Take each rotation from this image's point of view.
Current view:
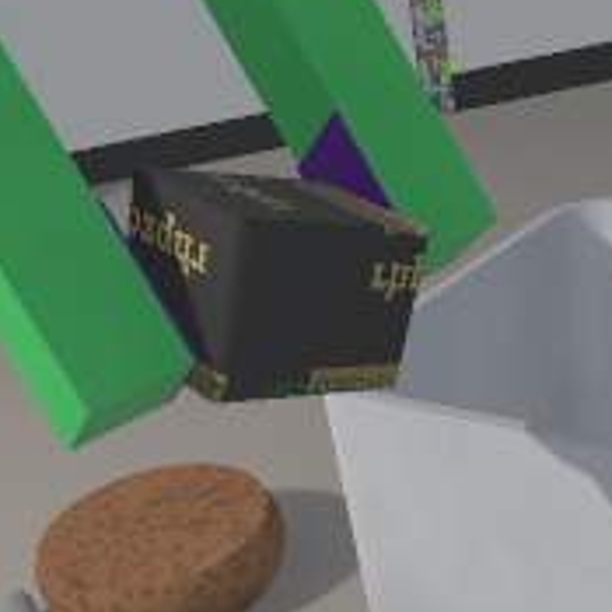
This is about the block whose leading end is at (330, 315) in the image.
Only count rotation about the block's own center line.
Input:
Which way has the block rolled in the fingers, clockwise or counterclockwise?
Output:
clockwise
